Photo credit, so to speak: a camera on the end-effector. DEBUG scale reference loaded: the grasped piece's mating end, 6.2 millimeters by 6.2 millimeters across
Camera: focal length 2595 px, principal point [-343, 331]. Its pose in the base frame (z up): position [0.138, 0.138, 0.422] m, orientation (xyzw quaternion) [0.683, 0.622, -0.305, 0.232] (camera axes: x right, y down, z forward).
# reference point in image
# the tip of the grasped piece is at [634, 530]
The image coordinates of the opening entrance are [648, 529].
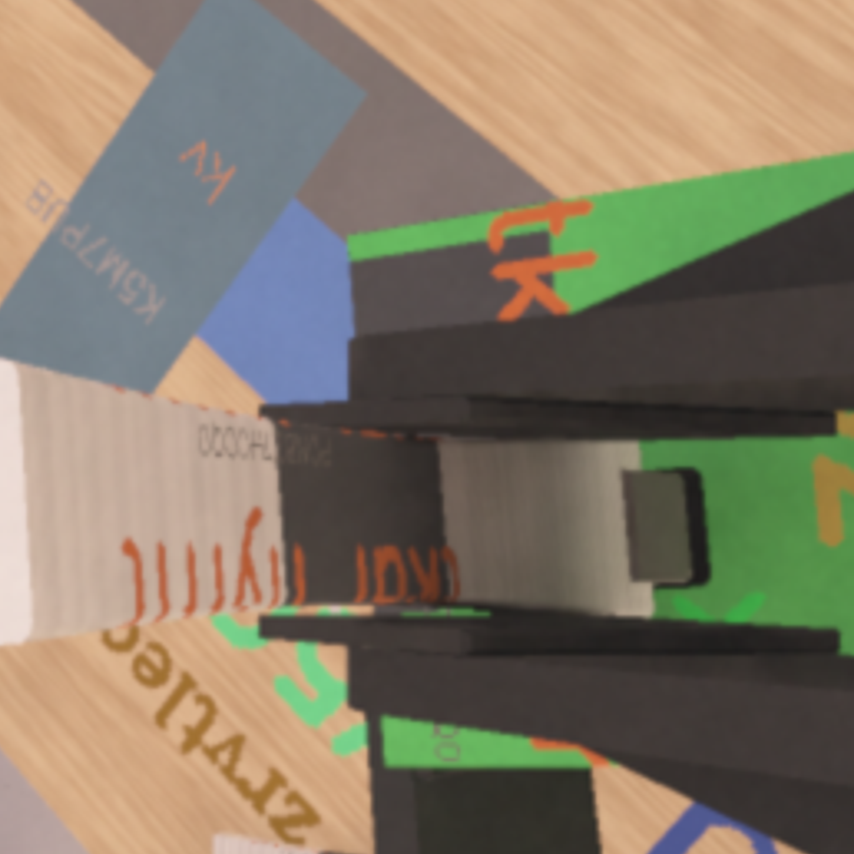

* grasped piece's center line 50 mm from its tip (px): [219, 514]
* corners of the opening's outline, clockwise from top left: [590, 477], [699, 468], [709, 584], [599, 590]
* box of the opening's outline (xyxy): [590, 468, 709, 590]
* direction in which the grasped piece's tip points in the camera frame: [0.64, 0.07, 0.76]
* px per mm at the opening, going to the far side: 16.6
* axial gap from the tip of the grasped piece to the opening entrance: 0.2 cm
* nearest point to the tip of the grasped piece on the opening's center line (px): [634, 529]
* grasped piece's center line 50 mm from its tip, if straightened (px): [107, 521]

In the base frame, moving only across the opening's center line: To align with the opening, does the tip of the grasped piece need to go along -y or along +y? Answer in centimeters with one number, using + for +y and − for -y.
0.0

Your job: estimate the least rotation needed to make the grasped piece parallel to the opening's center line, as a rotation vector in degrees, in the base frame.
[6, 0, 0]

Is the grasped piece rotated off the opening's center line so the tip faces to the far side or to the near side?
far side

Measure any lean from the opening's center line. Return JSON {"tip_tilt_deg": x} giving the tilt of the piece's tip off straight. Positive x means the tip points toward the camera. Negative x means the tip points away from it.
{"tip_tilt_deg": -6}

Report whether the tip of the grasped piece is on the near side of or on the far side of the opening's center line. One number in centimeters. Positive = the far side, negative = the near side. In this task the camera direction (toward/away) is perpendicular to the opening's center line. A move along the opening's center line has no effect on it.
0.0

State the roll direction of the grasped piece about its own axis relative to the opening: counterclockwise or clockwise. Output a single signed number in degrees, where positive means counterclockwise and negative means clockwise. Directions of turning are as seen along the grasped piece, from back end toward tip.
0

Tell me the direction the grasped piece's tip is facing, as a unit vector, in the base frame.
[0.00, -0.08, -1.00]

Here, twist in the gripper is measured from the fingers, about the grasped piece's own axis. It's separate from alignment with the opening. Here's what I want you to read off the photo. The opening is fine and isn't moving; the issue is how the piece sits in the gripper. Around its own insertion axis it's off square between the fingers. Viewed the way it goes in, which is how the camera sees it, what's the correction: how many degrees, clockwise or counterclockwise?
5 degrees clockwise

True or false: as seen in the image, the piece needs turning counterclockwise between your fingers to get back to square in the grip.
False
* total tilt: 6°
